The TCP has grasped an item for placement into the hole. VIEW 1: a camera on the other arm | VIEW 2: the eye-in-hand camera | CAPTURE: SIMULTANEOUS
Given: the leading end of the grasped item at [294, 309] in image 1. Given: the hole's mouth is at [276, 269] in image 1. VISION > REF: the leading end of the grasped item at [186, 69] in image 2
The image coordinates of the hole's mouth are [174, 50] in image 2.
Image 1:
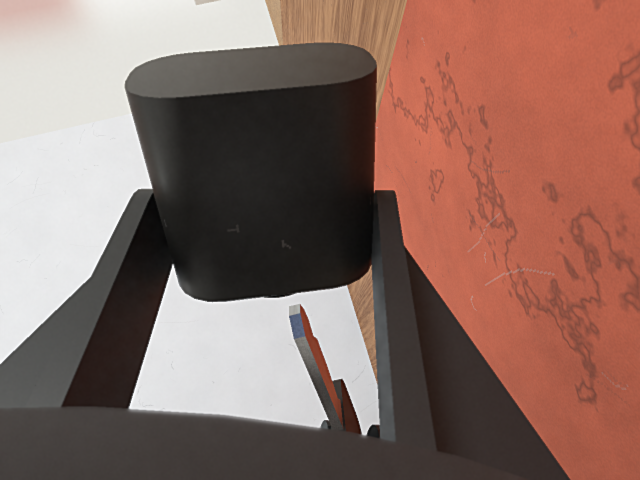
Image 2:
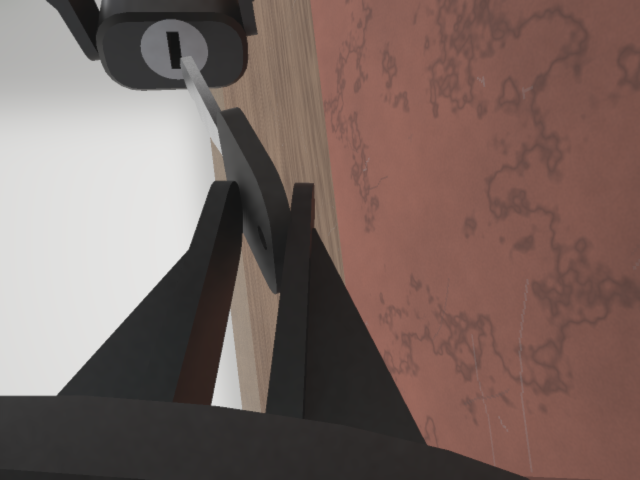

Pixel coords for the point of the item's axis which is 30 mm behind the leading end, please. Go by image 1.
[334, 407]
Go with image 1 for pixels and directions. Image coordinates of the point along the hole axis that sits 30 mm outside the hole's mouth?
[289, 378]
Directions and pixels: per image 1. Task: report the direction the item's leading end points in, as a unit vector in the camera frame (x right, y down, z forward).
[-0.27, -0.79, -0.55]
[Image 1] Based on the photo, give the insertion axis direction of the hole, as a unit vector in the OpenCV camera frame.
[-0.04, -0.81, -0.59]
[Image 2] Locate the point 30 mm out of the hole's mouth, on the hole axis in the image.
[177, 133]
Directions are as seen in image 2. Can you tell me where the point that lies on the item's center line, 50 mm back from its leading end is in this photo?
[266, 223]
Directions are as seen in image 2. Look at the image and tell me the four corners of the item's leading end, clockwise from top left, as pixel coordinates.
[180, 64], [190, 62], [192, 73], [182, 75]
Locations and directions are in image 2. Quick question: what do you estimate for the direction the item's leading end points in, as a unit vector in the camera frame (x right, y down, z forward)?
[-0.41, -0.69, 0.59]
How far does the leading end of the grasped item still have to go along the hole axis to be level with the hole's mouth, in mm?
9.3 mm
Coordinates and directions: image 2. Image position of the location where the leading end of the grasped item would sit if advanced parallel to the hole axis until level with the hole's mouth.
[185, 46]
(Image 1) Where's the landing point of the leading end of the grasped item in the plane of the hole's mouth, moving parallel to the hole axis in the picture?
[290, 271]
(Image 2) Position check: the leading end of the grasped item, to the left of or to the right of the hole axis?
Right
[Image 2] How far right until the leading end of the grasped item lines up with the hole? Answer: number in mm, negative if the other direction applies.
-2.3
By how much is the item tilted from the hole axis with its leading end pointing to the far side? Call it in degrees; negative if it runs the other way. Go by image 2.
+4
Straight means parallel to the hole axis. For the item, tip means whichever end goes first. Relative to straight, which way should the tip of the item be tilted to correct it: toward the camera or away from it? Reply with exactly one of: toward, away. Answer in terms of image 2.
toward
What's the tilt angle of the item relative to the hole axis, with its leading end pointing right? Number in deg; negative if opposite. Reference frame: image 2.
-12
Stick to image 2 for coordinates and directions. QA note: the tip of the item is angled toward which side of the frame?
Left
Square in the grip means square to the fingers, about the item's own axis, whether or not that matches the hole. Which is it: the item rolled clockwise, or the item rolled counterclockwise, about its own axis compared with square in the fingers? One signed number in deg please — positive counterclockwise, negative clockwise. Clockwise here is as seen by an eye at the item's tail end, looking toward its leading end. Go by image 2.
-1
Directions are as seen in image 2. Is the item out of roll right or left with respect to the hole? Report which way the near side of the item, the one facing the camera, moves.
Left
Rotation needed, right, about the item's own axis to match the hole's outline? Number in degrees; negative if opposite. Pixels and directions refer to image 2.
+4
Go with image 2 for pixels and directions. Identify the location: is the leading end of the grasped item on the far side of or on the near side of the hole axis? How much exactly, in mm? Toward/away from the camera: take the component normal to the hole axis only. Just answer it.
Near side, 1.2 mm
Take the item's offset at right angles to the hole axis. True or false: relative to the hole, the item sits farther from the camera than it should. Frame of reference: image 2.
False
